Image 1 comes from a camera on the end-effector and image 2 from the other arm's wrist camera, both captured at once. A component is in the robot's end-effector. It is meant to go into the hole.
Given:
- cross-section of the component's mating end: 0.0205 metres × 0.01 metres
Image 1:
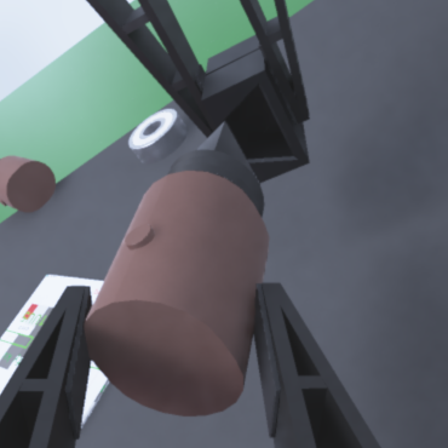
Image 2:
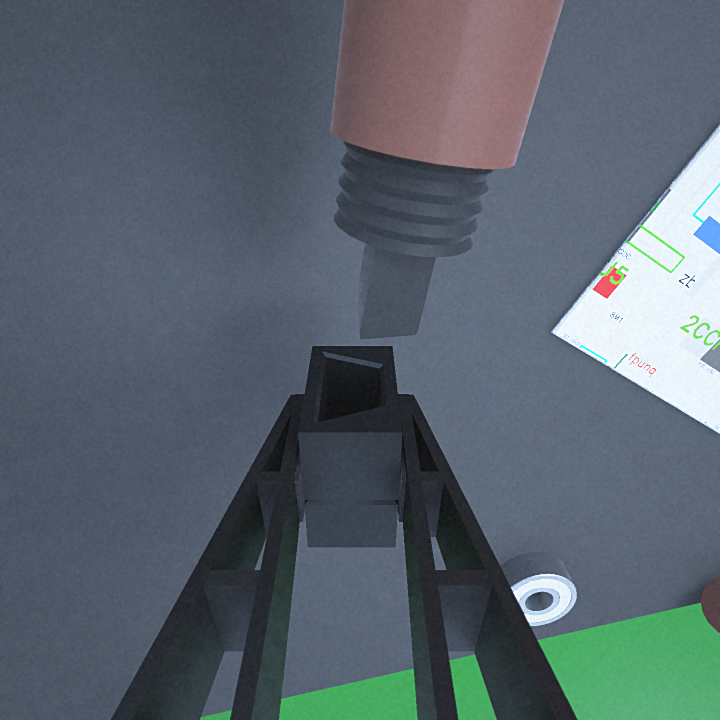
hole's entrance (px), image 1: [256, 132]
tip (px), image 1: [226, 159]
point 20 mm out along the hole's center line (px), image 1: [257, 168]
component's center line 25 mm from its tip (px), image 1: [207, 218]
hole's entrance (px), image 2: [351, 383]
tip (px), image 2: [385, 315]
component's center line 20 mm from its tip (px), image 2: [408, 203]
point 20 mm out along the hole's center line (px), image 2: [350, 294]
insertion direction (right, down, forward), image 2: [0.00, 0.85, 0.52]
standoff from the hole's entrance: 18.2 mm
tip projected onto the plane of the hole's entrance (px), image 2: [383, 397]
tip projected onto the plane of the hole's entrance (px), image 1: [228, 127]
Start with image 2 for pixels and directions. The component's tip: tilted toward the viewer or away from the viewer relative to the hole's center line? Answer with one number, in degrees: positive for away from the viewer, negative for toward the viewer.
+1
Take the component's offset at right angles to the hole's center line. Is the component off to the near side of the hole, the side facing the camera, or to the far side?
near
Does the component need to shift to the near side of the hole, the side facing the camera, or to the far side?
far
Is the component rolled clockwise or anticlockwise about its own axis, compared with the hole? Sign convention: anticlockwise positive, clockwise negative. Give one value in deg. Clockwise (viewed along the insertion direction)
+1
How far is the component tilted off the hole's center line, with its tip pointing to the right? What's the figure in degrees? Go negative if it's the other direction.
-9
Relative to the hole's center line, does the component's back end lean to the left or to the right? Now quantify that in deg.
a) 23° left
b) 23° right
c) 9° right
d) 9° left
c
